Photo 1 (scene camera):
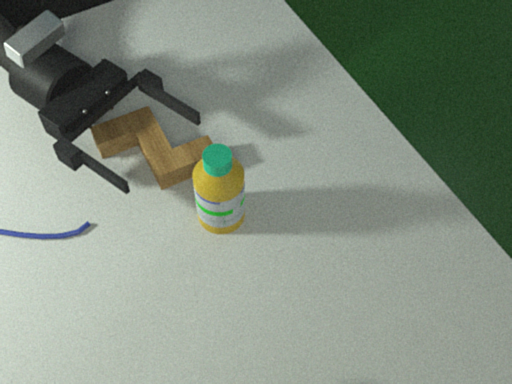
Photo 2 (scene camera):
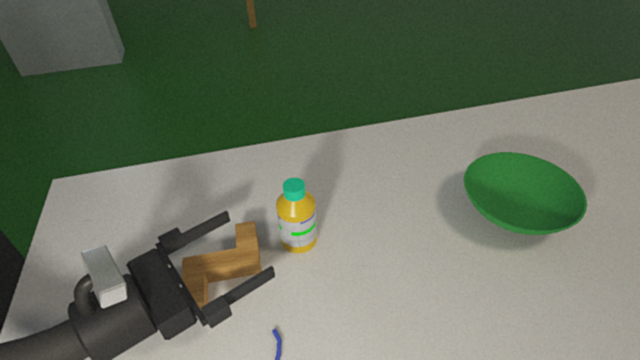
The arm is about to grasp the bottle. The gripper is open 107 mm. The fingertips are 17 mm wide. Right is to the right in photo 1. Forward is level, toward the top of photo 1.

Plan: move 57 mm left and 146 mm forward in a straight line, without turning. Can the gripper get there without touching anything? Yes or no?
Yes
